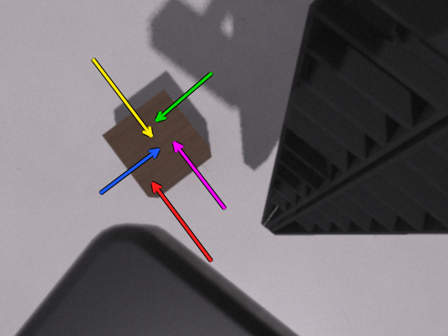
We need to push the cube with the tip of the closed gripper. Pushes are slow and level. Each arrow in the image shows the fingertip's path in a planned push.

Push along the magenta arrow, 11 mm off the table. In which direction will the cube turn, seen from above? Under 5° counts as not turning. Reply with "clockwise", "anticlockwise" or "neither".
anticlockwise
